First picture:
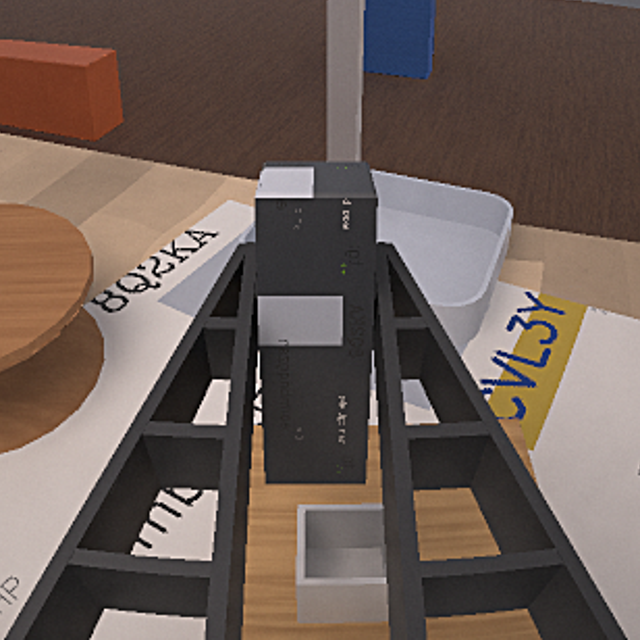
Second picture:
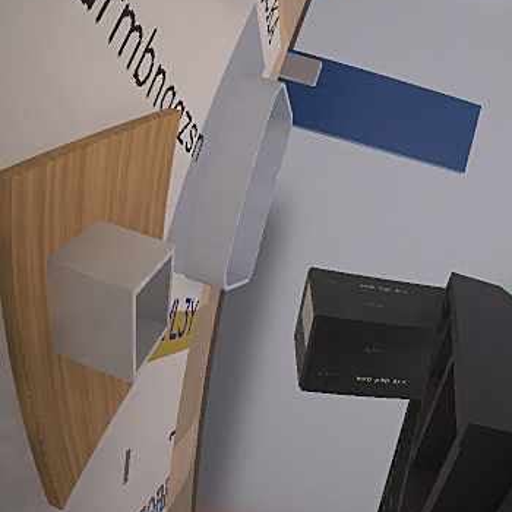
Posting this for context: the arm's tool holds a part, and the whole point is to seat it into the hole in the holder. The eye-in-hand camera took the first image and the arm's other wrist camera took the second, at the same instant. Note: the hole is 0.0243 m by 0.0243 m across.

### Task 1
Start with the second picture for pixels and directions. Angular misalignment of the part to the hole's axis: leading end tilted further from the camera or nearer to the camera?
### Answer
Nearer
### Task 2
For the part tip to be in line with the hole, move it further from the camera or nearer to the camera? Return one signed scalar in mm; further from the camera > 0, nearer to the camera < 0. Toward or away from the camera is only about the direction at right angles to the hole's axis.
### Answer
5.1
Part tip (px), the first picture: (315, 456)
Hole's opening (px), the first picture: (346, 542)
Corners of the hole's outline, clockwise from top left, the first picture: (304, 510), (386, 509), (391, 576), (304, 578)
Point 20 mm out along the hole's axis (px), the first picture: (349, 504)
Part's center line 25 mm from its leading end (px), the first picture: (315, 373)
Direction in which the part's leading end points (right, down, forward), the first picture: [0.00, 0.97, 0.24]
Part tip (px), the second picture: (302, 326)
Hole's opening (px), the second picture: (153, 312)
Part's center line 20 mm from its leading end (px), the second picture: (376, 336)
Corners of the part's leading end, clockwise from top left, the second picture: (308, 270), (313, 315), (298, 386), (294, 336)
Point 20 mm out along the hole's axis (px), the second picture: (220, 333)
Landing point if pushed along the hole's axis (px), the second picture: (154, 283)
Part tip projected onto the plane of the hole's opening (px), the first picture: (315, 543)
